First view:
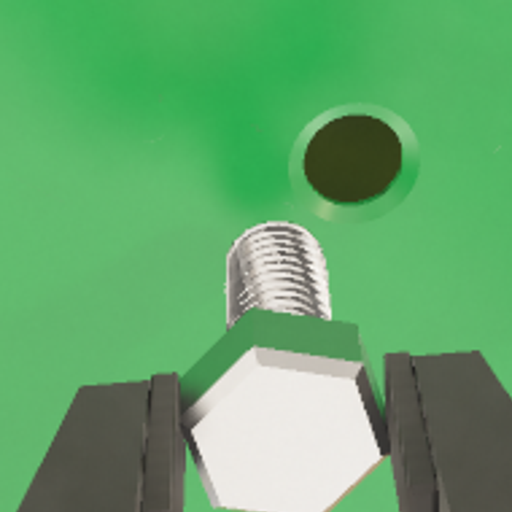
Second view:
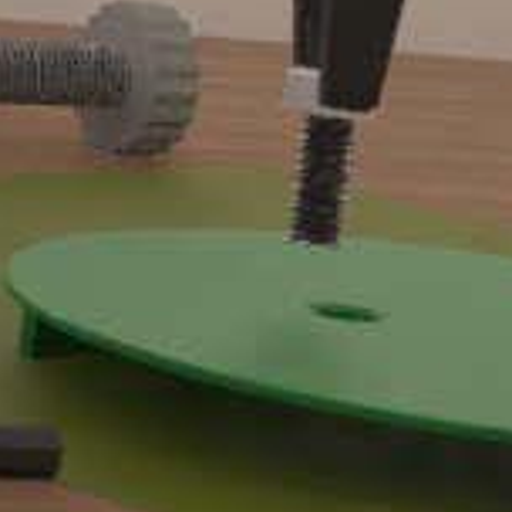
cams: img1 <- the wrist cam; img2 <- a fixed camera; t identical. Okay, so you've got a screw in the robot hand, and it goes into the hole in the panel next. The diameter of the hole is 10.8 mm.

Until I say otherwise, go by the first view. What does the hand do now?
Tilt the screw's tail end 3.8° right, pivoting on its tip. Move the screw 10 mm right and 3 mm towards the camera. Then guide it straight in.

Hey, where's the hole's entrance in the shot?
[355, 164]

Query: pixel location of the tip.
[275, 262]

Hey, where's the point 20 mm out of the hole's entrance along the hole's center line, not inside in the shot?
[388, 259]

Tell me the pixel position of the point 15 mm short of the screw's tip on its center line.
[281, 347]

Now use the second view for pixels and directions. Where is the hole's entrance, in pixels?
[346, 312]

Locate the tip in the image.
[313, 244]

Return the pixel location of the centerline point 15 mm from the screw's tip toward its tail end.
[325, 154]

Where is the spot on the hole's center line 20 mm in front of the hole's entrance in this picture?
[363, 192]

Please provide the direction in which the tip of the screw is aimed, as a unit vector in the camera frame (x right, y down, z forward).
[-0.13, 0.99, 0.06]

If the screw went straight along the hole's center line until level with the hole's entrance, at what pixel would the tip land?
[306, 297]

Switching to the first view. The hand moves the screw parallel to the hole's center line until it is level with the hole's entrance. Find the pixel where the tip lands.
[267, 218]

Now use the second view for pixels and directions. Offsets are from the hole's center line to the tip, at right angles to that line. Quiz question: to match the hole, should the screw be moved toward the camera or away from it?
Toward it
